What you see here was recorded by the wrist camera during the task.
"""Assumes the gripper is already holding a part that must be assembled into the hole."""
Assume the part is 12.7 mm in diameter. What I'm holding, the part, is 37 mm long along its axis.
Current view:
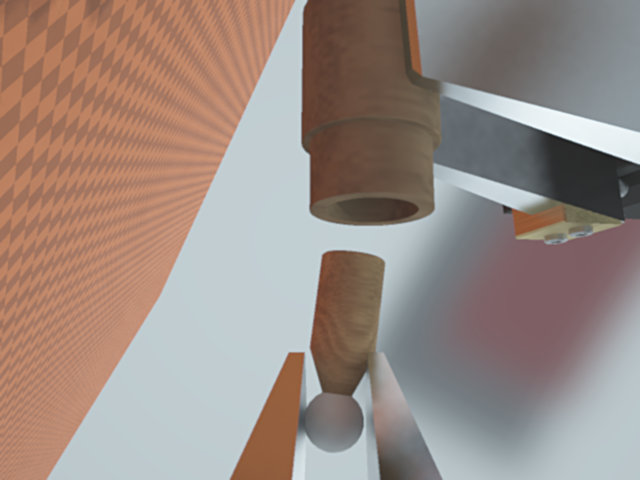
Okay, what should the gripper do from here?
Tilt the part's tail end 7° right, pivoting on its leading end. Move the part 3 mm right and 21 mm closer to the camera. Then guide it straight in.
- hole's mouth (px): (371, 210)
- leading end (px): (353, 257)
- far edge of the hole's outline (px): (371, 222)
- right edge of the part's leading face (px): (383, 260)
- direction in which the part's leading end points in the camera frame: [0.13, -0.97, 0.22]
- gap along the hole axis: 3 mm
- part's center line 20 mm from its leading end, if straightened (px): (354, 360)
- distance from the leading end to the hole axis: 21 mm
